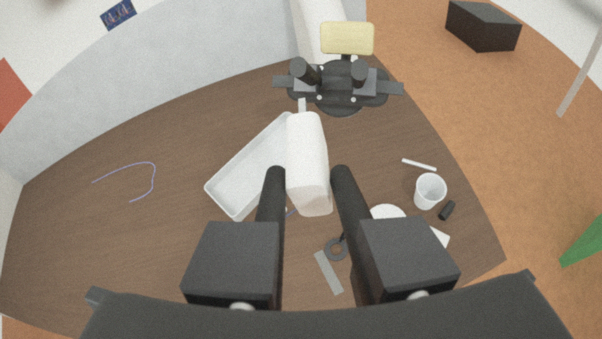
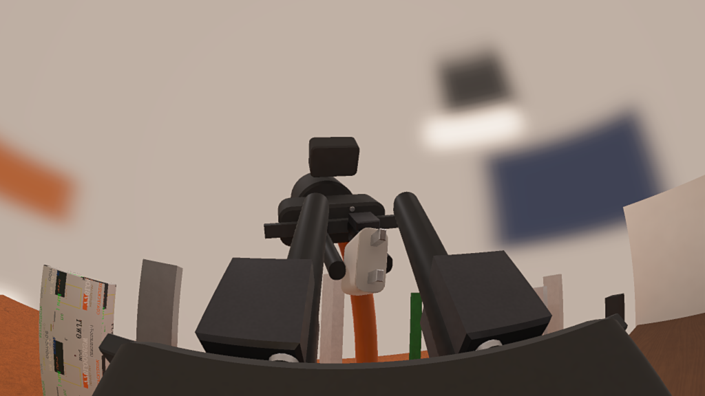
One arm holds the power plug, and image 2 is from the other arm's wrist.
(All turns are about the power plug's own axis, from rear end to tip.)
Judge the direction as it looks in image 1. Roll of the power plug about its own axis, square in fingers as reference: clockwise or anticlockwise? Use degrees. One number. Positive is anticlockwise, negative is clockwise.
13.8

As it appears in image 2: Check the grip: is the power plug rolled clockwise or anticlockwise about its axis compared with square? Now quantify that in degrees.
13.8 degrees clockwise

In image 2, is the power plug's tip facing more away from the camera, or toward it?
toward

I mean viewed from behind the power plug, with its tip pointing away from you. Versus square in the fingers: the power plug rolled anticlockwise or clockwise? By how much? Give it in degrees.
13.8 degrees anticlockwise
